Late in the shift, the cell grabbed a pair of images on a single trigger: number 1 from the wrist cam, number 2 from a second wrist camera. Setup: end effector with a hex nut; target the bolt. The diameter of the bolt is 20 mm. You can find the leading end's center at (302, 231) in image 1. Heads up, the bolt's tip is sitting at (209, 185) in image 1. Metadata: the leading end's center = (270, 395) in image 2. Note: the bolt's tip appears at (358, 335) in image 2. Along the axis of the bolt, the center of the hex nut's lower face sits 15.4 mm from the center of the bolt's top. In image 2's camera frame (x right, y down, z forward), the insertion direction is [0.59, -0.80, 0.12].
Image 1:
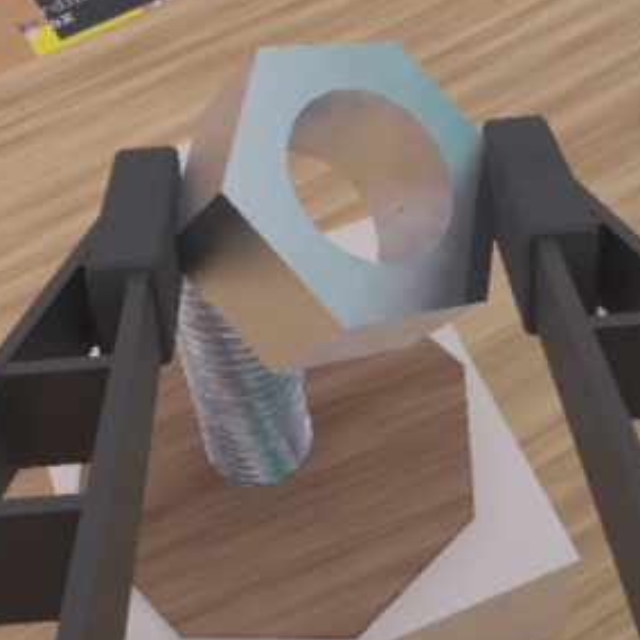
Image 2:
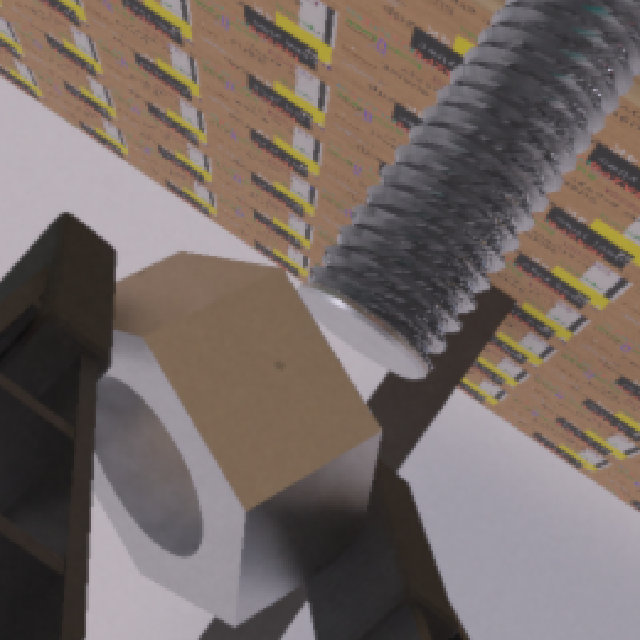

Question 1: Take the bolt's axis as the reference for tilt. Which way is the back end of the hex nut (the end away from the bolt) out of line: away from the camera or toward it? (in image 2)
Toward it

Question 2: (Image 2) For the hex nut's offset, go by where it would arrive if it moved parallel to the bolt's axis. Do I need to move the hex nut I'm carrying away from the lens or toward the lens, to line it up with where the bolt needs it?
I need to move it away from the lens.

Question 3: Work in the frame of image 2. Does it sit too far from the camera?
No.

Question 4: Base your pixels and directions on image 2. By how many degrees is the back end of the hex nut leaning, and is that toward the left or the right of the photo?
21.8°, toward the left.

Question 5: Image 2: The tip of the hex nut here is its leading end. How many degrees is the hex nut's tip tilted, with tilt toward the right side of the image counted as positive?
21.8°

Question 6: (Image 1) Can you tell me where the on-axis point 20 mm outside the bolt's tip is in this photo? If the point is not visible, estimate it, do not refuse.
(191, 88)

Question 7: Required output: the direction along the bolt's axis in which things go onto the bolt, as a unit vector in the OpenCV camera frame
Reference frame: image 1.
[0.06, 0.65, 0.76]

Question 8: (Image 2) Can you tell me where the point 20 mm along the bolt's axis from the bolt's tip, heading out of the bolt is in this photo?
(265, 466)

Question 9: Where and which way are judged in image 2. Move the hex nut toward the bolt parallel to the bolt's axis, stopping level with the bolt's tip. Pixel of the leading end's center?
(353, 281)

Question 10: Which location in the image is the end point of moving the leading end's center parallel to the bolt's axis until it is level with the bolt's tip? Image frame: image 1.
(310, 301)
